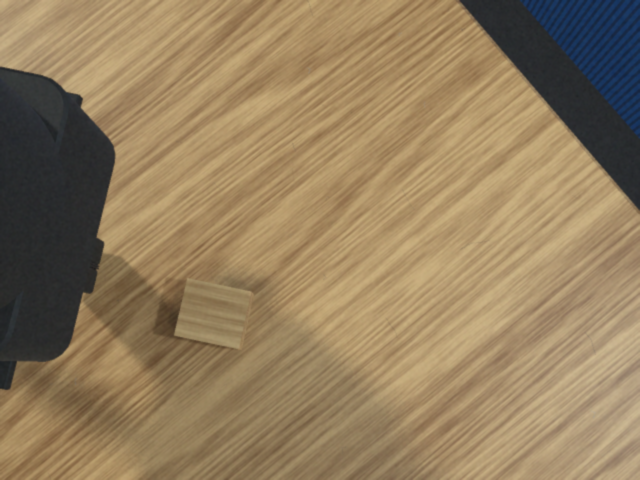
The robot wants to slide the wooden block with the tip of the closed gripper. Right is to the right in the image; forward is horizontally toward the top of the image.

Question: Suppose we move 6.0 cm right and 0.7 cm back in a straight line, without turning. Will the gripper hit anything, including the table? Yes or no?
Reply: Yes
